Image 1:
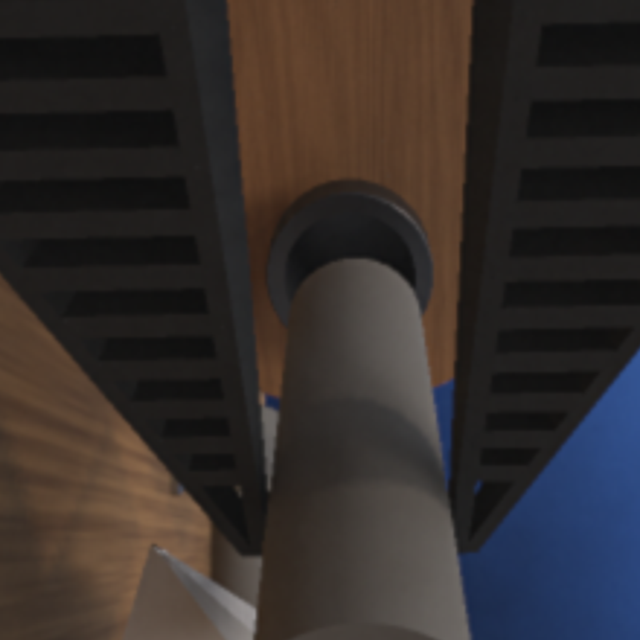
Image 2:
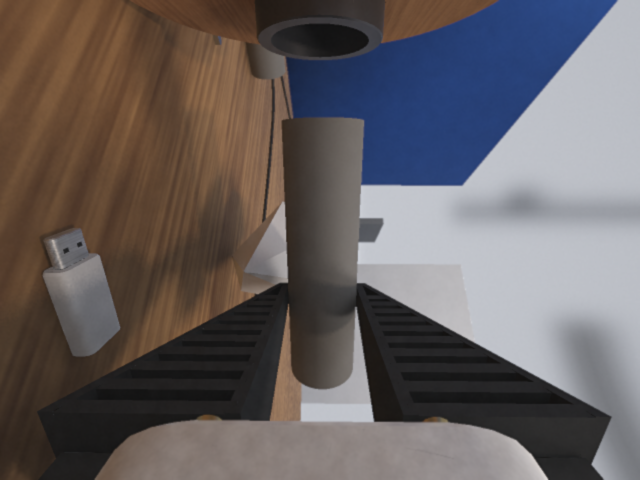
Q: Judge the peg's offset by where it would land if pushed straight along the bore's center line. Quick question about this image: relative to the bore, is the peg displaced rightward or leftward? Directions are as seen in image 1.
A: It's displaced rightward.

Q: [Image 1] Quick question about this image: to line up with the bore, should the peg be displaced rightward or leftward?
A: It should be displaced leftward.
